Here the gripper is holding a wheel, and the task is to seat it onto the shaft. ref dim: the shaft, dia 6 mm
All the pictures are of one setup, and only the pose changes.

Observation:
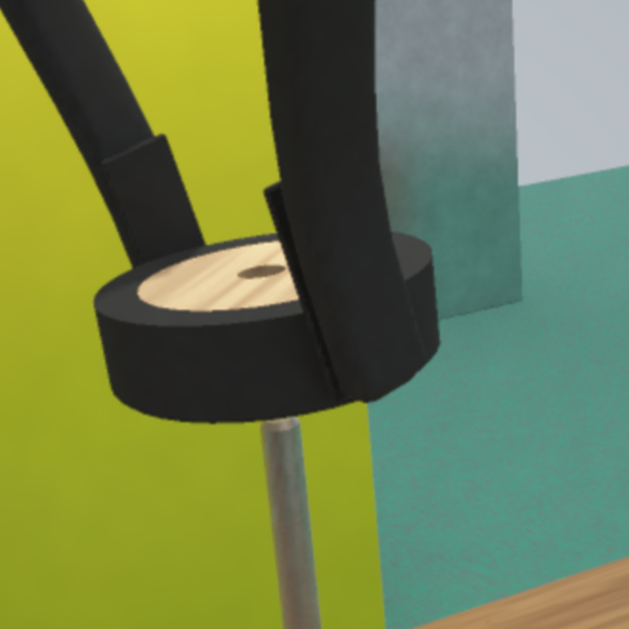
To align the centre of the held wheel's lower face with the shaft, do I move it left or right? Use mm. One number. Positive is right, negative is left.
-0.2
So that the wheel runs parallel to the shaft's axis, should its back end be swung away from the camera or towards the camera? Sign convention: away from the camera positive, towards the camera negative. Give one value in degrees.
2.4
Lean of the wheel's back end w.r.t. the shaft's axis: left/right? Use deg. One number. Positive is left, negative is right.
2.0
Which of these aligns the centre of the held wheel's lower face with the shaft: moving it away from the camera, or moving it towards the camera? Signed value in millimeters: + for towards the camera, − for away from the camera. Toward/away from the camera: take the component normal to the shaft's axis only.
0.1

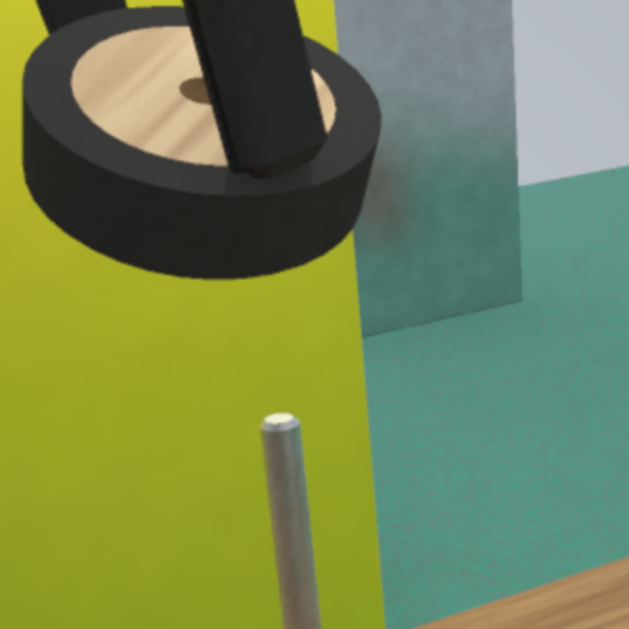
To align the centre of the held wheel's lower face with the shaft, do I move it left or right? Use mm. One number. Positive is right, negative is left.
7.9
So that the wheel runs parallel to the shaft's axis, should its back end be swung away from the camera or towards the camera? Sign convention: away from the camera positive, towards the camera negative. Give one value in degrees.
27.1
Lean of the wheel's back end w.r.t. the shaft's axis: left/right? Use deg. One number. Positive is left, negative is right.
-12.6
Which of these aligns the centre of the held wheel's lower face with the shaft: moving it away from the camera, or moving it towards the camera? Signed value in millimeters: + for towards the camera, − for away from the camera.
4.8

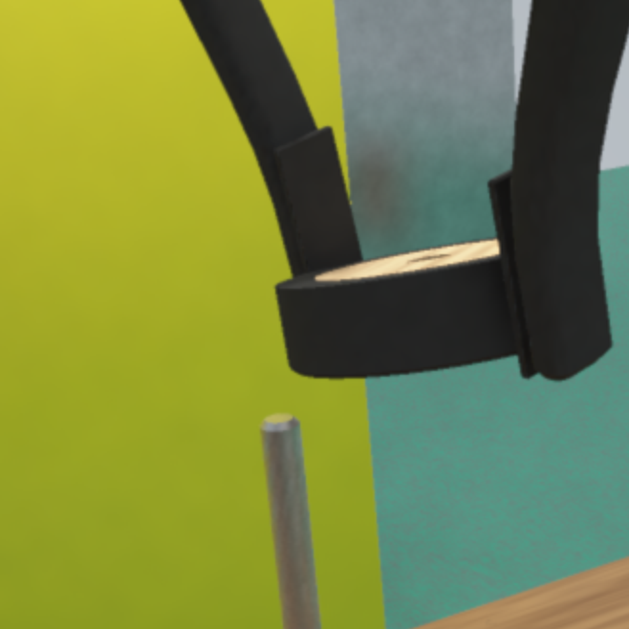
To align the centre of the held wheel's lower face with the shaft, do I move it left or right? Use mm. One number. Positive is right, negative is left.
-25.2
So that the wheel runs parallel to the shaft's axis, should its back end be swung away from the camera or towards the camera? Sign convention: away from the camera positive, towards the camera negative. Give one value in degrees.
-7.8
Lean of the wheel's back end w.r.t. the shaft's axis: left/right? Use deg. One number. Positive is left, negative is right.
4.5
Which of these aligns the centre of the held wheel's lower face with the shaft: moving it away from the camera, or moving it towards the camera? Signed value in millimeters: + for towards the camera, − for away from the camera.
13.9

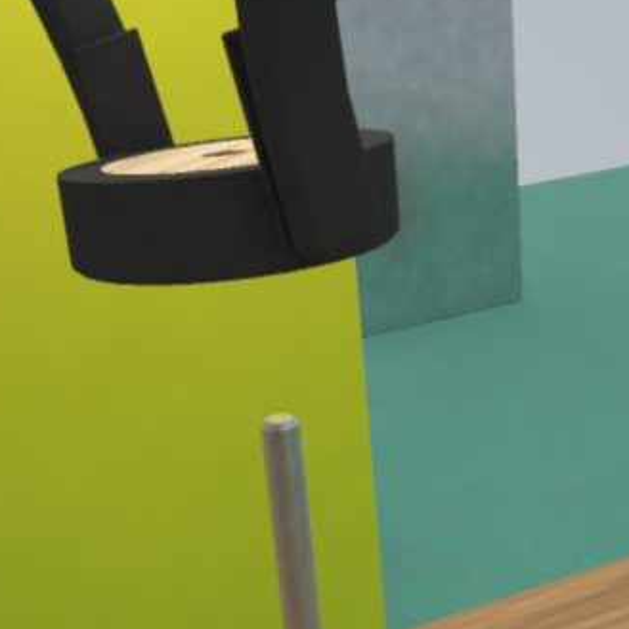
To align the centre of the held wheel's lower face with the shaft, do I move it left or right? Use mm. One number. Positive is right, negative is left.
3.5
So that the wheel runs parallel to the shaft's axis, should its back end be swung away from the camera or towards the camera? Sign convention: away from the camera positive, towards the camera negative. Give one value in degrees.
0.0
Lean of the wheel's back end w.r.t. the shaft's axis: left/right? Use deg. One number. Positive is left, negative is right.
0.0
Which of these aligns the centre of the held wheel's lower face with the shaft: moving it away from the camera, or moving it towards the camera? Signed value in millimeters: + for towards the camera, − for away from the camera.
6.3

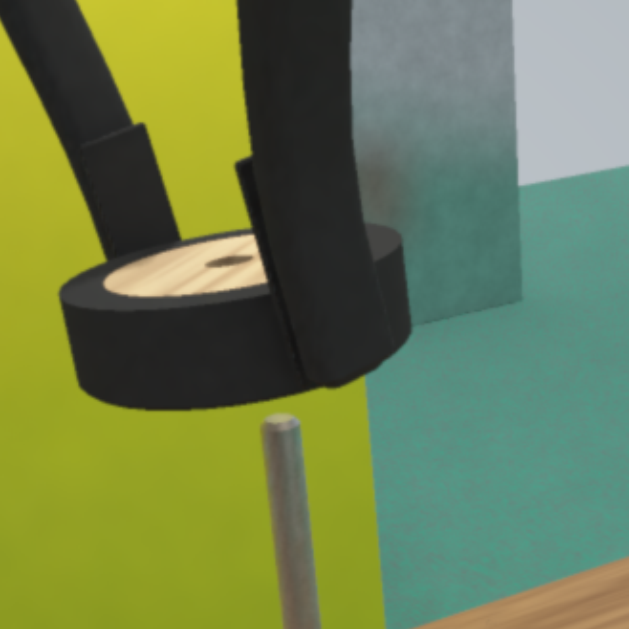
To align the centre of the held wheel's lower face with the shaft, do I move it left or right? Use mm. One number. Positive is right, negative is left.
3.9
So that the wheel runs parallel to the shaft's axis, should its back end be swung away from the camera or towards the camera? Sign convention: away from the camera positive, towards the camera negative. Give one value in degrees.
0.3
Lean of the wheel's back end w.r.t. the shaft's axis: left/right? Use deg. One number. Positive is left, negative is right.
2.5
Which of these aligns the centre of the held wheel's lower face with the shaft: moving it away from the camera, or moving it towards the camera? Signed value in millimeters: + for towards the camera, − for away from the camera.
-2.2

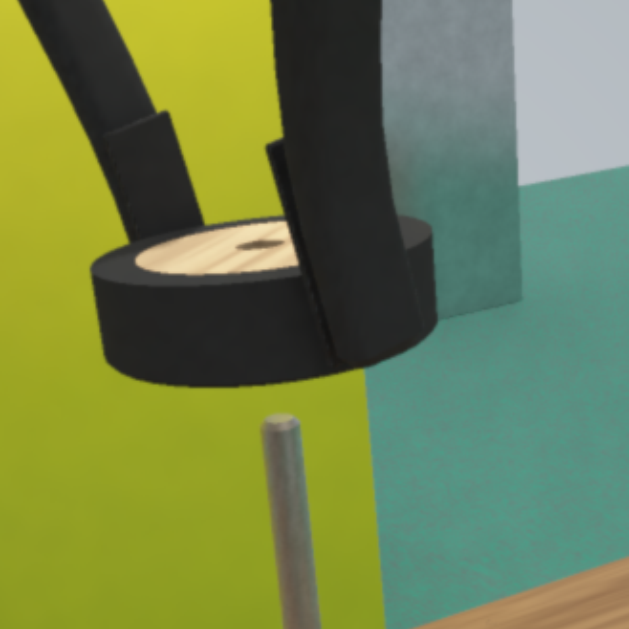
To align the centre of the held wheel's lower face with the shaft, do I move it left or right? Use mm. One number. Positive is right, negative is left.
0.0
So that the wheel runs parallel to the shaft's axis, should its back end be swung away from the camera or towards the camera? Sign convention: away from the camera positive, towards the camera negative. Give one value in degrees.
0.0
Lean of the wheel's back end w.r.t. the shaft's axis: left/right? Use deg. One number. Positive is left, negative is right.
0.0
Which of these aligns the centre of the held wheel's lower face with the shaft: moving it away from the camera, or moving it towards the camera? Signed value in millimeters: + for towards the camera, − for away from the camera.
0.0

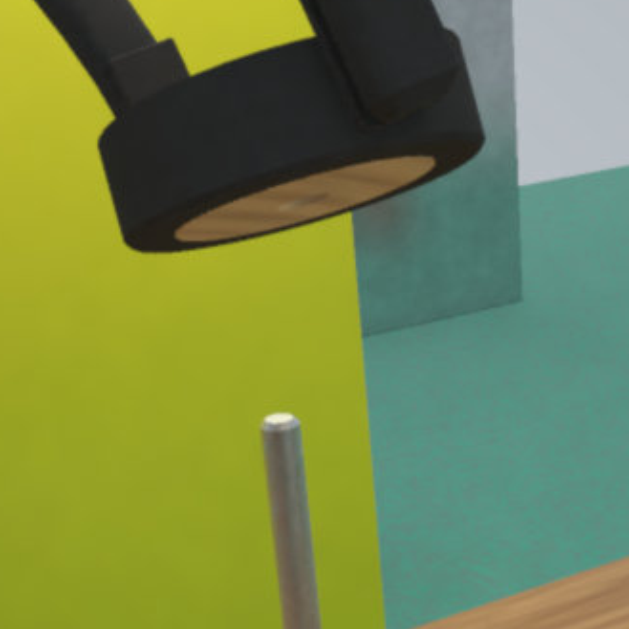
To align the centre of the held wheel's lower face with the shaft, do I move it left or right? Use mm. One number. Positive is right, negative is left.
-6.5
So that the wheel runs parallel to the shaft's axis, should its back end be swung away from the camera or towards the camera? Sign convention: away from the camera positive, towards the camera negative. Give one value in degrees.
-17.2
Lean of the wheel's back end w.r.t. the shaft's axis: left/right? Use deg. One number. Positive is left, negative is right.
9.2
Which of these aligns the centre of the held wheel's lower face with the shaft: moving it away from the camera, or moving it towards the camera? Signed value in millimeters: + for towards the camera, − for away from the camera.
-10.1

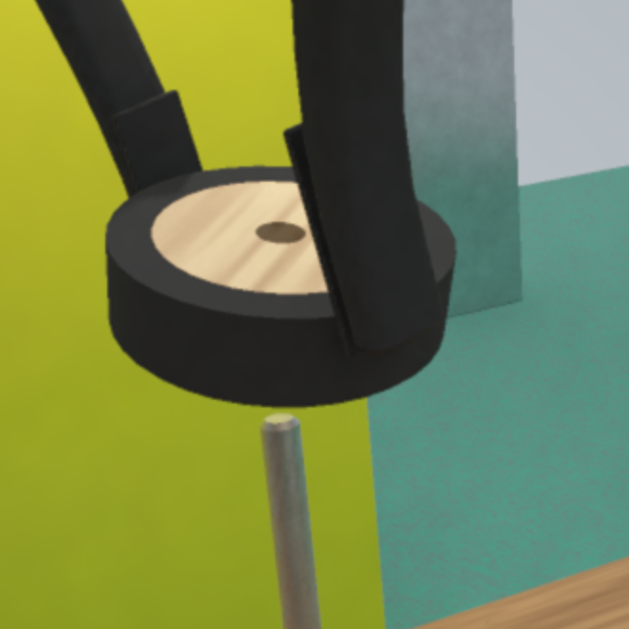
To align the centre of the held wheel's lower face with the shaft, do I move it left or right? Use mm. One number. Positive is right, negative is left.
-1.2
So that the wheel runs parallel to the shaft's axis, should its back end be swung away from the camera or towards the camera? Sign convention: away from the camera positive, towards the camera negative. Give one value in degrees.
15.6
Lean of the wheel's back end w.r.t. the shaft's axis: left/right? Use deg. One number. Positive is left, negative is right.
-7.9
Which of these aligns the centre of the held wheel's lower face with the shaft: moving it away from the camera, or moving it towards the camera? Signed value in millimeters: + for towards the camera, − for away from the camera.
0.6
